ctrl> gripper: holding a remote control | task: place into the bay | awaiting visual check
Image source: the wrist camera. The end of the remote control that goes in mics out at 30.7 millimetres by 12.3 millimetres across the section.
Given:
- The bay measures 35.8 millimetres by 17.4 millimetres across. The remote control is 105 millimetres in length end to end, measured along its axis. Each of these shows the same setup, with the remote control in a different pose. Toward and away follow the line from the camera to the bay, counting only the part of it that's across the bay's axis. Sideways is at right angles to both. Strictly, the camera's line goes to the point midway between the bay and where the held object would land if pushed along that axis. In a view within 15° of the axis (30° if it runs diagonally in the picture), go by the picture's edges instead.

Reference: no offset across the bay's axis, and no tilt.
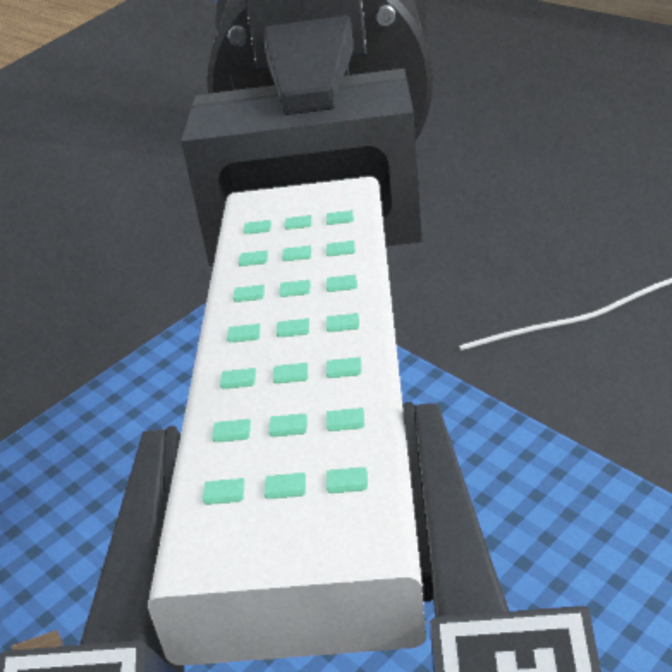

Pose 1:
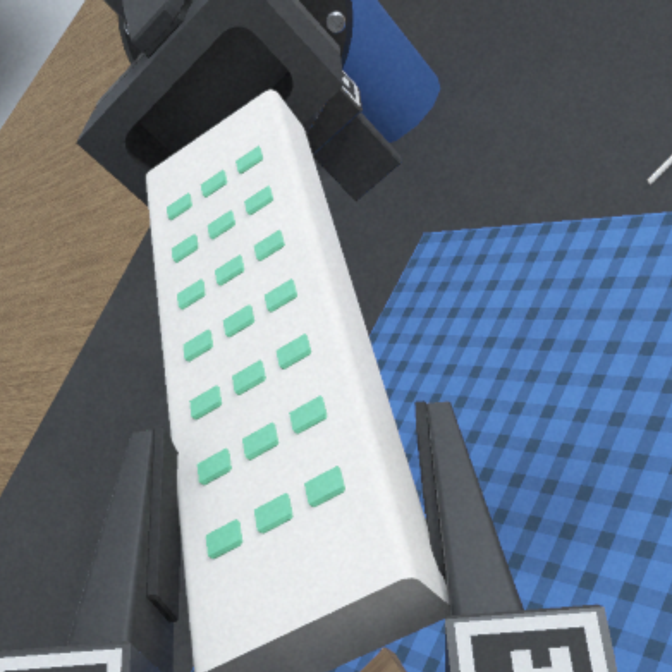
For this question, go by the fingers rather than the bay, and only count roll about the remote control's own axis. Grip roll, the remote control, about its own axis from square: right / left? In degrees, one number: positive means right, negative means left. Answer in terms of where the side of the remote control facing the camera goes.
-24.3
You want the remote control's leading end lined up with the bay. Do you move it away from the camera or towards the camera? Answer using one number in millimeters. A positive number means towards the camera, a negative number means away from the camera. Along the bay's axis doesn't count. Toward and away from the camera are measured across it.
3
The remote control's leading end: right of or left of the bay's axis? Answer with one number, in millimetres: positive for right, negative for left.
5
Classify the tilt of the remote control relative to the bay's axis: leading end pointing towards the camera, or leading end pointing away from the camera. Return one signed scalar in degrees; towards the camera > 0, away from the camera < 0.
8.7
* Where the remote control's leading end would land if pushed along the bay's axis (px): x=228, y=134
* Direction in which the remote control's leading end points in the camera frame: [-0.17, -0.74, 0.65]

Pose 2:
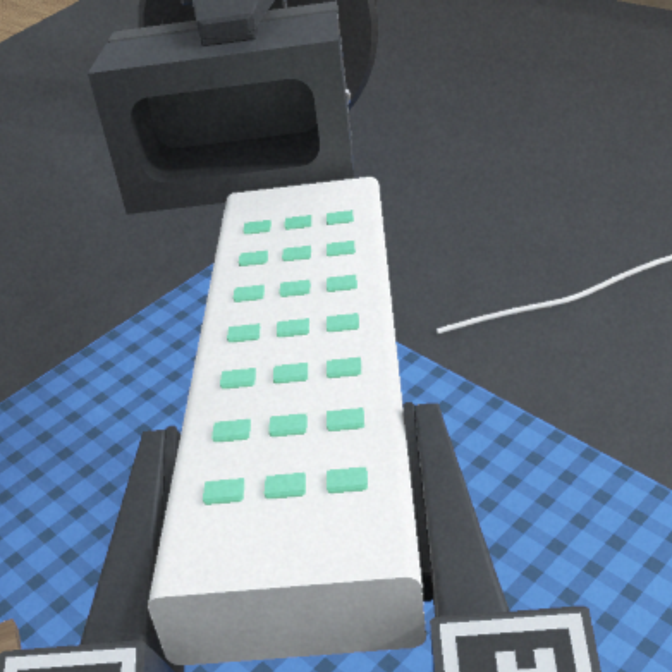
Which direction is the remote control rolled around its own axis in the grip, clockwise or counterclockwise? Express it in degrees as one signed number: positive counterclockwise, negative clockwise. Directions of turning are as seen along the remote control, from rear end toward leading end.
0.0
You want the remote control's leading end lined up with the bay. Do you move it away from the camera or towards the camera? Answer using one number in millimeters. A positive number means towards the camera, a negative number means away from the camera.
13
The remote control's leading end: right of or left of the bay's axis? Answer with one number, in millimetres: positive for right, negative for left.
17
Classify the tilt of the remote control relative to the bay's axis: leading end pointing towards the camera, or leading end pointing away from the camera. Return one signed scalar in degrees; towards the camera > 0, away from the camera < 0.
0.0
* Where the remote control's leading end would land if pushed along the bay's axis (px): x=305, y=207
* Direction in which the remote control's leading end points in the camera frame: [0.01, -0.61, 0.79]

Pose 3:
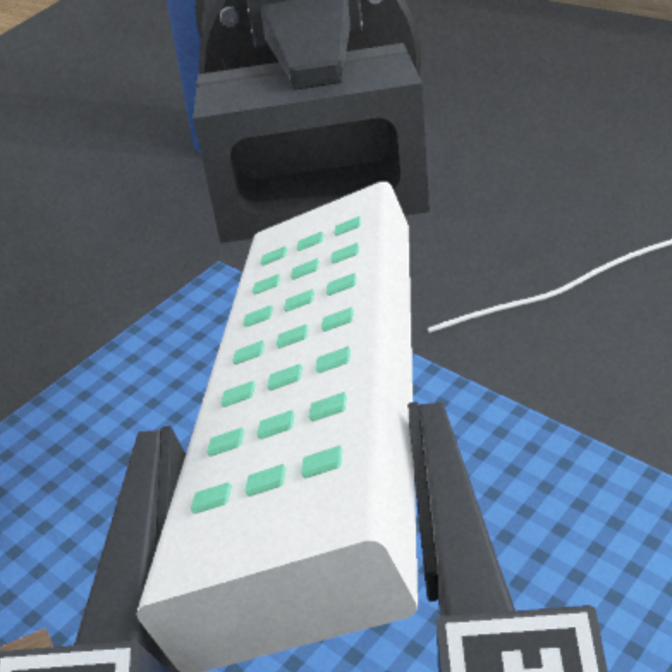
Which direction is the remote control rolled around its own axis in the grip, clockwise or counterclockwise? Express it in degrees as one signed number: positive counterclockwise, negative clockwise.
17.4
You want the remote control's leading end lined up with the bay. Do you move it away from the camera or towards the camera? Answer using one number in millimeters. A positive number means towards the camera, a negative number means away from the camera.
8
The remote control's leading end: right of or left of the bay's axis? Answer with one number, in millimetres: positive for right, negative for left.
1
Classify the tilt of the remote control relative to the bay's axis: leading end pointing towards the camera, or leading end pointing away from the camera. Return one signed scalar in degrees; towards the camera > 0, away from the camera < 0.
-4.9
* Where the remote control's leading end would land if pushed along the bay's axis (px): x=324, y=199
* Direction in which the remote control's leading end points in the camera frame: [0.07, -0.56, 0.82]

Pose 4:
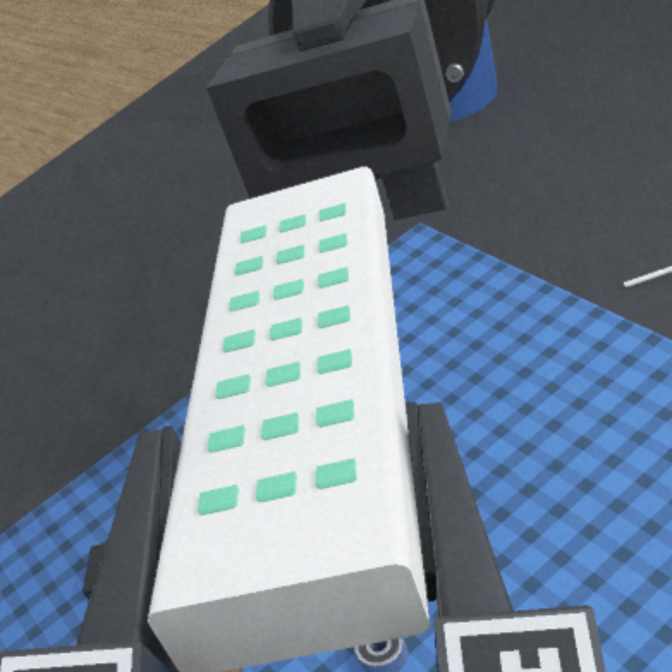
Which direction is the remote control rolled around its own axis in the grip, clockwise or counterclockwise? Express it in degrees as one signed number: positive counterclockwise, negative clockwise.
9.5
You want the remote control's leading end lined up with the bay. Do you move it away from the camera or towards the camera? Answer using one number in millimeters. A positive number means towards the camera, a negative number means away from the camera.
4
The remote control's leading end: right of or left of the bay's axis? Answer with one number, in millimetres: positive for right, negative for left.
3
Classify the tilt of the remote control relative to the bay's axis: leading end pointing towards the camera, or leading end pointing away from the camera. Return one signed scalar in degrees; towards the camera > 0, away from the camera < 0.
-6.3
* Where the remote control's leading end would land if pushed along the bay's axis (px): x=331, y=146
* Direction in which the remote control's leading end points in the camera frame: [0.01, -0.61, 0.79]

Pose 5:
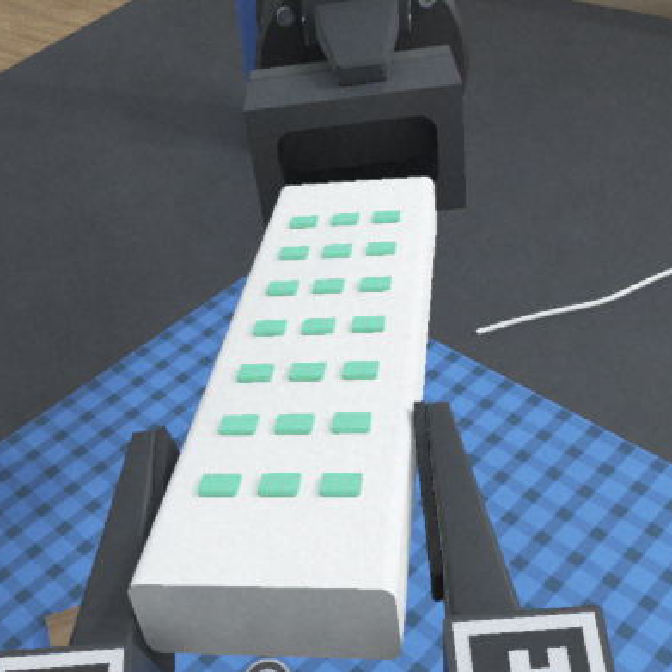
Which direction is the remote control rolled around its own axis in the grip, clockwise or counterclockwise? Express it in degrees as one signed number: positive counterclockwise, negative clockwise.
0.0
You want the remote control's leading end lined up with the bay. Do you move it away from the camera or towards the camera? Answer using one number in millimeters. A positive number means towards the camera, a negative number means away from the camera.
-1
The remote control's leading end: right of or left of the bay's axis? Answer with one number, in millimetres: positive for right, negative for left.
-1
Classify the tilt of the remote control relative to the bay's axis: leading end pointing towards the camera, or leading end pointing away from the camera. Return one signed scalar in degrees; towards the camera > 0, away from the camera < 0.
0.0
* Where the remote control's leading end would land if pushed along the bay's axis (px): x=355, y=158
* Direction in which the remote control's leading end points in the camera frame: [0.14, -0.62, 0.77]

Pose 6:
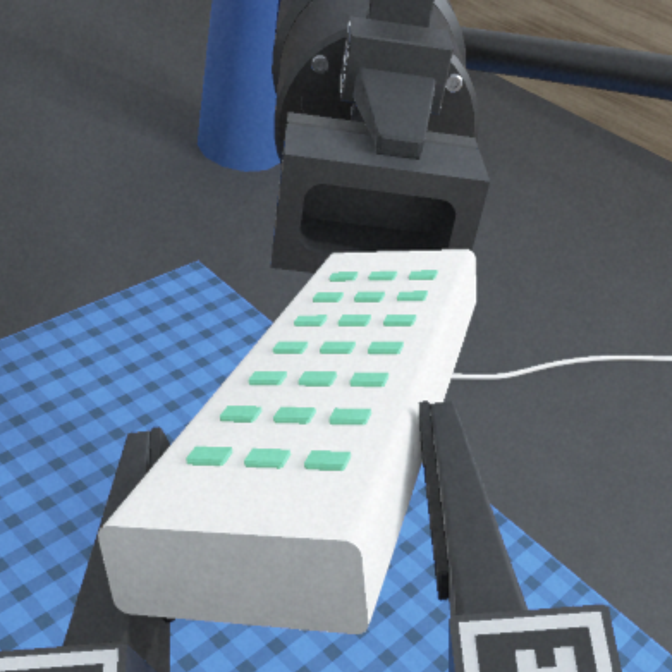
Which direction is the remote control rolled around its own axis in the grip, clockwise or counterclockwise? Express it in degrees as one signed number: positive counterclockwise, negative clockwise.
-1.3
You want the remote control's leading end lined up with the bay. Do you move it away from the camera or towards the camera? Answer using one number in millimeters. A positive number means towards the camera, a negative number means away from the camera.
-2
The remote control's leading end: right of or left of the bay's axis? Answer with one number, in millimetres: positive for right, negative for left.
4
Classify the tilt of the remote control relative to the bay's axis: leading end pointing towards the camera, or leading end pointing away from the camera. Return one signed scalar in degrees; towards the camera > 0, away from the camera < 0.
-12.3
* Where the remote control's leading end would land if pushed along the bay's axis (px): x=392, y=216
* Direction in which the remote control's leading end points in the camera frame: [0.26, -0.44, 0.86]

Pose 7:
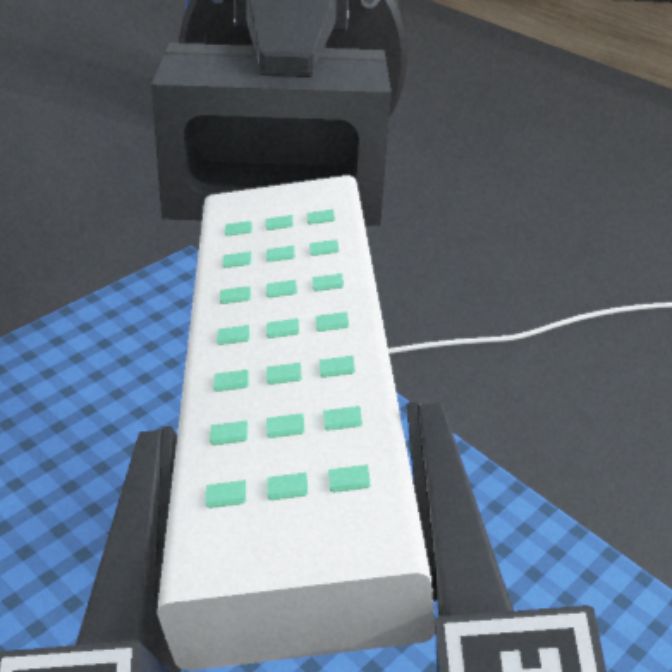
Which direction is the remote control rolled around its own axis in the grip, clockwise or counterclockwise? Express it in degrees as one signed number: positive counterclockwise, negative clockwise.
0.0
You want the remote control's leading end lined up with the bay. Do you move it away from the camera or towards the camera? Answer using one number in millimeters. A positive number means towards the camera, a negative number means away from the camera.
7
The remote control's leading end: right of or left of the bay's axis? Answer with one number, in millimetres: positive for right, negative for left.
4
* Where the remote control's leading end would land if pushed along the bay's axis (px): x=285, y=192
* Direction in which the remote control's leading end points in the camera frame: [-0.04, -0.61, 0.79]
